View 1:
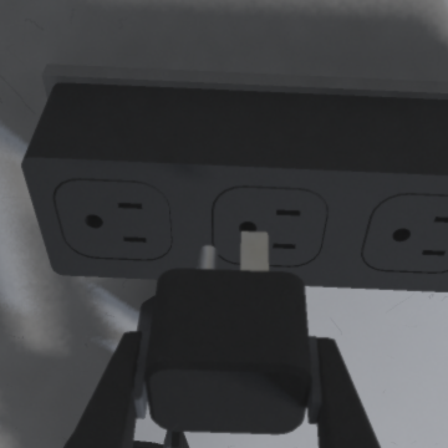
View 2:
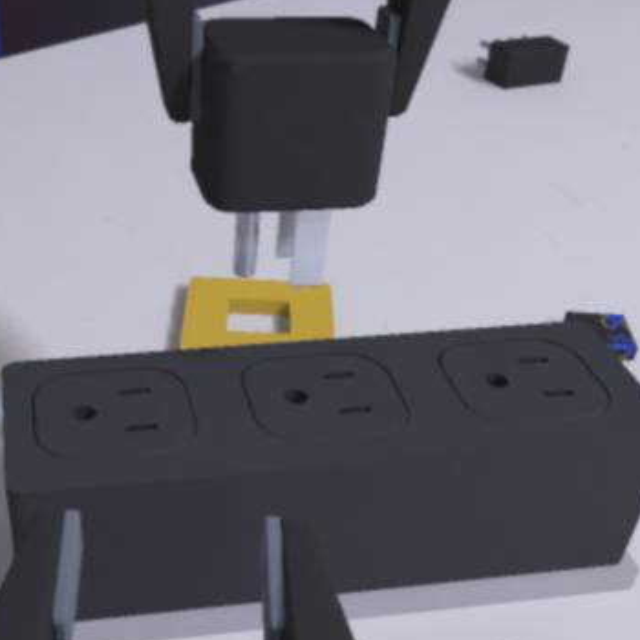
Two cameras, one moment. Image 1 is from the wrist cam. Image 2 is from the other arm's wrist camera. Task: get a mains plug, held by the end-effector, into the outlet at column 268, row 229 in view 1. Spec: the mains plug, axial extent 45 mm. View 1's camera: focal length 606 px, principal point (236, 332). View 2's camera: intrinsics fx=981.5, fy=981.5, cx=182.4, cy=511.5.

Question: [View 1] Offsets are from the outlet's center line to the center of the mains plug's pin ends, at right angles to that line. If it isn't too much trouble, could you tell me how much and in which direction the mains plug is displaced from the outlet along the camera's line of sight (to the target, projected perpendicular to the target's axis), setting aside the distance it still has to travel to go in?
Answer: 12.3 mm toward the camera
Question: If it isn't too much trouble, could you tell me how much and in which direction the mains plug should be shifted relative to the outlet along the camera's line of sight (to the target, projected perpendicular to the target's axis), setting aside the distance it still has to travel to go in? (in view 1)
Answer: 12.3 mm away from the camera
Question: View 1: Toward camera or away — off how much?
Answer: 12.3 mm toward the camera.
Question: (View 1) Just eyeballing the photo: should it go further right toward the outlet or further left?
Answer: It should go further right.
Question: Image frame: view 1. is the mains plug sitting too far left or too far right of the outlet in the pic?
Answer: too far left
